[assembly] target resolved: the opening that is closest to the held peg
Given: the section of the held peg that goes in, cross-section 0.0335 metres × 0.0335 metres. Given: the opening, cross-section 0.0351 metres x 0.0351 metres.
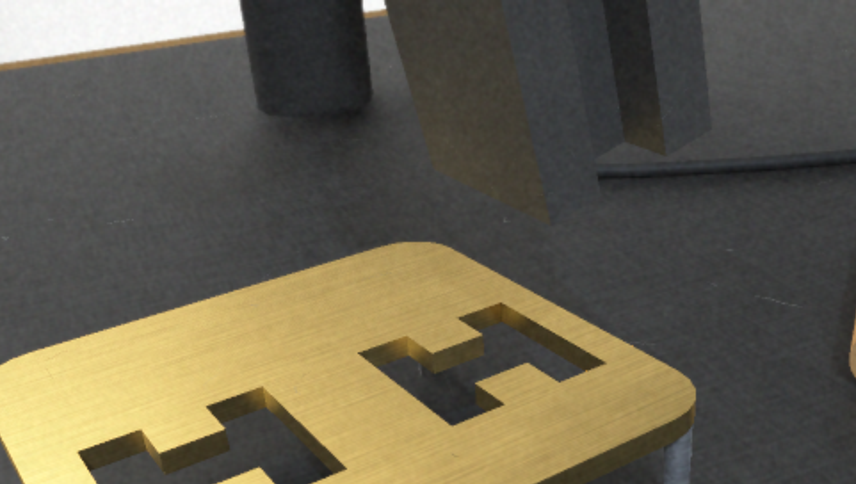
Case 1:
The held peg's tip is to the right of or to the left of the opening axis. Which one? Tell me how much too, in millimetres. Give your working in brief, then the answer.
Tip at (567, 149), opening at (479, 357)
Gap along the axis ≈ 41.5 mm
Pushed straight in, it lands at (570, 366)
Its miss has a component of 90.6 px to the right
Scale that way ≈ 5.21 px/mm
Offset = 90.6 / 5.21 = 17.4 mm
=> right, 17.4 mm

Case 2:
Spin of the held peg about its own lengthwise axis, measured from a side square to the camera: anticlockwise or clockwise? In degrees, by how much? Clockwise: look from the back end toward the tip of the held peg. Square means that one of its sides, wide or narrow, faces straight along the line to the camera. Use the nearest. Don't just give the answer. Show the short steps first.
Across its tip, its midline runs from (488, 195) to (641, 107)
Square to the camera, that would run from (470, 172) to (666, 126)
So it's rolled about 34° anticlockwise
=> anticlockwise, 34°

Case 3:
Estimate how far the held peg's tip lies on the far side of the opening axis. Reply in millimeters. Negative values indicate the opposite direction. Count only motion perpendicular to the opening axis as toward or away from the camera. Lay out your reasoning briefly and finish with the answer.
Tip at (567, 149), opening at (479, 357)
Gap along the axis ≈ 41.5 mm
Pushed straight in, it lands at (570, 366)
Its miss has a component of 12.2 px nearer to the camera
Scale that way ≈ 2.53 px/mm
Offset = 12.2 / 2.53 = 4.8 mm
=> -4.8

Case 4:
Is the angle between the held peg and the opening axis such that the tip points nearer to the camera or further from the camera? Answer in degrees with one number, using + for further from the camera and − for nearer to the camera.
+9

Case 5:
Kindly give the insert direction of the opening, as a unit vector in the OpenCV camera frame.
[0.06, 0.84, 0.53]

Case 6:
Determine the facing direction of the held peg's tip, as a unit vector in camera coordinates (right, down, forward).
[0.23, 0.73, 0.64]

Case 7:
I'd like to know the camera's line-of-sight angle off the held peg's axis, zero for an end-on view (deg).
64°

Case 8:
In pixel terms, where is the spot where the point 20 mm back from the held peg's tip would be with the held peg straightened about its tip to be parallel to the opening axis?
(565, 24)
